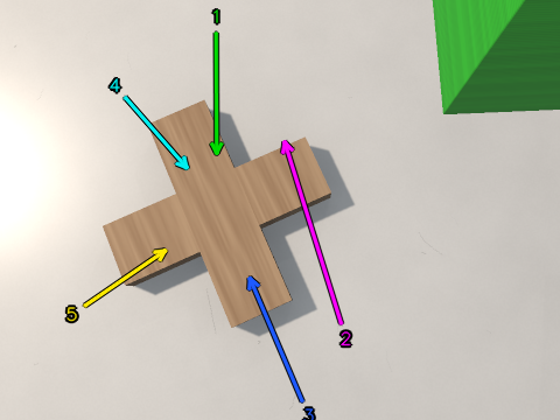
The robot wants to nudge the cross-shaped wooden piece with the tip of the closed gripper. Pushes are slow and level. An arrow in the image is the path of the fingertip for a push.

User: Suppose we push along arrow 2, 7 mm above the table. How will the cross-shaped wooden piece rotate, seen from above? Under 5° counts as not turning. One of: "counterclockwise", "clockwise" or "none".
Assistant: counterclockwise
